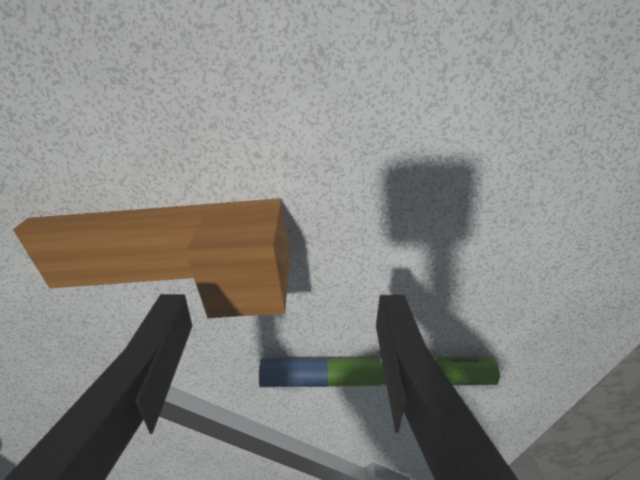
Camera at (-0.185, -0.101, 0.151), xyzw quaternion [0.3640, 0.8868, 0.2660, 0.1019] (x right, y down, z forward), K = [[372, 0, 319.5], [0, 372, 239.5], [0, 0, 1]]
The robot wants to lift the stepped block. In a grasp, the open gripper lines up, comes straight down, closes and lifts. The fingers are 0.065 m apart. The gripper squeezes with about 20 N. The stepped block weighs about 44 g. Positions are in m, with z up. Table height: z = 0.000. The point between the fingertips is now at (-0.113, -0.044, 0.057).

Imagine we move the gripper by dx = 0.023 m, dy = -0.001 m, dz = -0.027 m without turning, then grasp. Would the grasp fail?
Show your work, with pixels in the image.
Open fingertips: (173, 292) and (325, 292)
Their height above the table: 0.029 m
Way in: clear.
The fingers overlap it by 0.009 m from their tips.
Width at the pads: 0.033 m
Once gripped, the pads press on it head-on.
Weight: about 44 g
Center of mass: (194, 252), 0.027 m horizontally from the middle of where it's gripped
The pads can hold that.
Answer: No
